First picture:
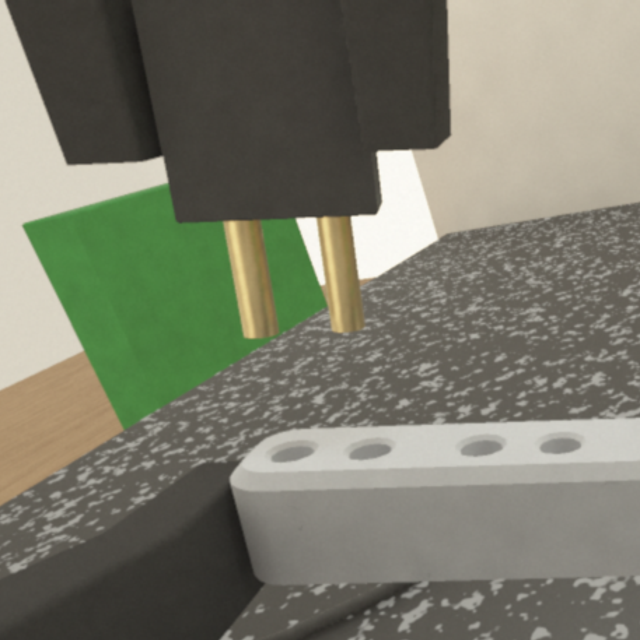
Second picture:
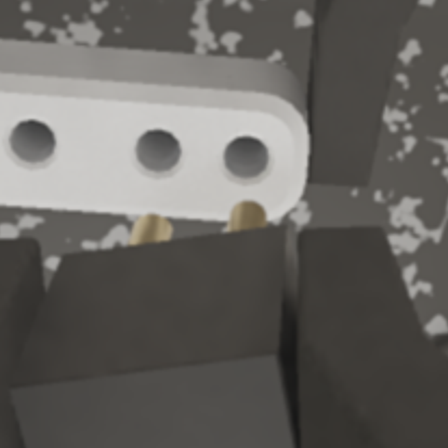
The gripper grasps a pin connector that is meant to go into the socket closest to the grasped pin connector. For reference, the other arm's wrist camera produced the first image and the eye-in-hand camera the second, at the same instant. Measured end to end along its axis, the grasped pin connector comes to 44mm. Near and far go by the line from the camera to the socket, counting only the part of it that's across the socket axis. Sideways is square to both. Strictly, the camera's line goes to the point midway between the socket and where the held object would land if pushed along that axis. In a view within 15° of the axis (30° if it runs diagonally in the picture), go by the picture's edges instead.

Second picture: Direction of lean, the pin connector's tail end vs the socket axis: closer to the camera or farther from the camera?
farther
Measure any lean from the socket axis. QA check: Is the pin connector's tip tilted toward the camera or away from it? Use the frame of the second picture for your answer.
The tip is tilted 2° toward the camera.
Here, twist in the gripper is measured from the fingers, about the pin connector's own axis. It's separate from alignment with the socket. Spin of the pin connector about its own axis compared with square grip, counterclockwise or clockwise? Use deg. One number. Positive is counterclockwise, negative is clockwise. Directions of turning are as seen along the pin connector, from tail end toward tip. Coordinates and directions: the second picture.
+7
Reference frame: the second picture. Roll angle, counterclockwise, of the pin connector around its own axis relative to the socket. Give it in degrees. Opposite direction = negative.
+14
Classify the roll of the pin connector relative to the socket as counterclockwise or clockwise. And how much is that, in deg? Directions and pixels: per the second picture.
14 degrees counterclockwise
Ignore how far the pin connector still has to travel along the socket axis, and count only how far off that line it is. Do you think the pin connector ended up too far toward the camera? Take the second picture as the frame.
No
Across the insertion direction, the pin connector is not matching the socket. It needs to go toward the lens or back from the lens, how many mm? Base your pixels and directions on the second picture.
Toward the lens, 1.9 mm.
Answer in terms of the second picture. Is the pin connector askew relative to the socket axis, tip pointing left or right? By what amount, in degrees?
2 degrees right
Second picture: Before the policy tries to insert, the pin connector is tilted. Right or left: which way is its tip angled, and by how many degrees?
Right, 2 degrees
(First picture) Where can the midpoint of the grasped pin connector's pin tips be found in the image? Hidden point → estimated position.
[305, 330]
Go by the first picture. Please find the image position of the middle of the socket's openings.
[330, 449]
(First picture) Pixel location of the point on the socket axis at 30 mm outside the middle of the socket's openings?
[291, 254]
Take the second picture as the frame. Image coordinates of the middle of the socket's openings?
[202, 155]
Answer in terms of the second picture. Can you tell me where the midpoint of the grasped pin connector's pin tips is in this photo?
[200, 223]
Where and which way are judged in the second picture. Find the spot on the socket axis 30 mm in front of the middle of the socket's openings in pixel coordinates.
[186, 247]
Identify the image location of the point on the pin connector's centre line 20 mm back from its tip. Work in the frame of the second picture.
[182, 303]
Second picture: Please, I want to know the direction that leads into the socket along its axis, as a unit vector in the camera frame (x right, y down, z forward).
[-0.01, -0.34, 0.94]
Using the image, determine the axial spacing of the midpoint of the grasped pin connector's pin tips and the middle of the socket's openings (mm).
18.4
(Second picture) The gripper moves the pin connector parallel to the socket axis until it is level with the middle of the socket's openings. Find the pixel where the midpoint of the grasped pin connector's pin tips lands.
[208, 170]
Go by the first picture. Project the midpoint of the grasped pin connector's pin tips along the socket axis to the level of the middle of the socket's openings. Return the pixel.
[328, 444]
